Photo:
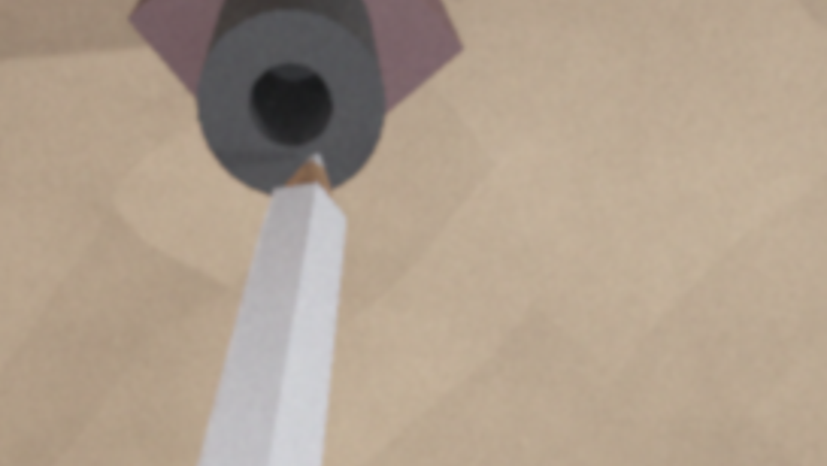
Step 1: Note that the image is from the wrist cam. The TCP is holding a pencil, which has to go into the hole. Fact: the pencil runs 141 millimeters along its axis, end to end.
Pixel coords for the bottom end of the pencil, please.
[315, 157]
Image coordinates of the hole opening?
[290, 104]
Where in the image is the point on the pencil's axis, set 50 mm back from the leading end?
[281, 340]
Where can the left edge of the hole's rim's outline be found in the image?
[248, 103]
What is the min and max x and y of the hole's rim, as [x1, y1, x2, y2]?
[248, 62, 332, 146]
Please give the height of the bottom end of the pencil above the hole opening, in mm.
1.6 mm
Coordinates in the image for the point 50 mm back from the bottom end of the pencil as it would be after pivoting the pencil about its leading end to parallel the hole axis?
[317, 340]
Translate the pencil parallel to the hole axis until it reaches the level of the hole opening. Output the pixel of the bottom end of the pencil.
[315, 153]
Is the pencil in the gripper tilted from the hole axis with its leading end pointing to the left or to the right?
Right
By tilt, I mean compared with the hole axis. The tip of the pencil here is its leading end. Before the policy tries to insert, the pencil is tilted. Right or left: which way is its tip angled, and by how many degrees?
Right, 4 degrees
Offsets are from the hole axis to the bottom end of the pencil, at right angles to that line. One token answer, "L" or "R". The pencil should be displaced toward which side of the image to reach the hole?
L
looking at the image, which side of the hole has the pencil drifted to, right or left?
right
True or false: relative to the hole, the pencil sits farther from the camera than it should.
True
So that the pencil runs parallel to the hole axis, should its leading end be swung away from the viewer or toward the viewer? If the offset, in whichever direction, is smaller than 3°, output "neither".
neither
